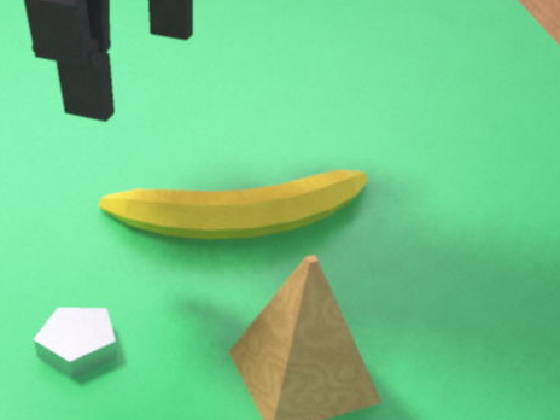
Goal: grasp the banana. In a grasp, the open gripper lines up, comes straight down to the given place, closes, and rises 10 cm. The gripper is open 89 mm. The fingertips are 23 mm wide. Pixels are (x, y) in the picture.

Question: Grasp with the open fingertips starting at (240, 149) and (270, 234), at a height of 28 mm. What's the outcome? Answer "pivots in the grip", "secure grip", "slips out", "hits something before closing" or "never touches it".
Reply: never touches it
